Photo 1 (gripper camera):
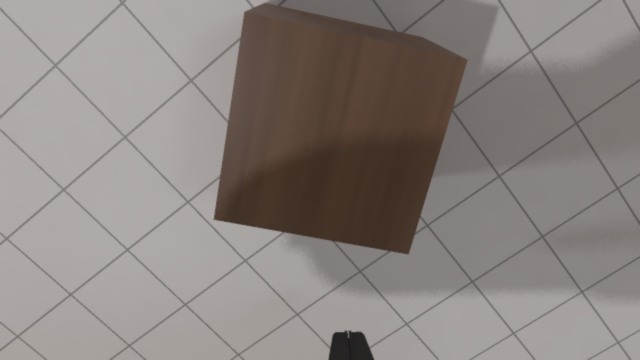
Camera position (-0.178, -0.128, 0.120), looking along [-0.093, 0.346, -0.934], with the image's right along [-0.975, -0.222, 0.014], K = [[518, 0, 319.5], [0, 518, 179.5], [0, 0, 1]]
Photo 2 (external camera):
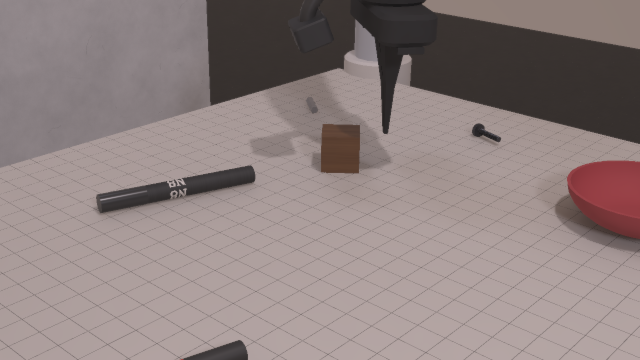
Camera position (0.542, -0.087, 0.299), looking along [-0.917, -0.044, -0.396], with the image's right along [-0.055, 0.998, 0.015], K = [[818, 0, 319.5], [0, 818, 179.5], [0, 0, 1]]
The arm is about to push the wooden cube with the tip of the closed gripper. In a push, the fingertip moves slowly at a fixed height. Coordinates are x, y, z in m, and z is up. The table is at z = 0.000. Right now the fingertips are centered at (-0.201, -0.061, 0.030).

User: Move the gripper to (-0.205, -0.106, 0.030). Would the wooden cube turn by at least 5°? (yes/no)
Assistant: yes
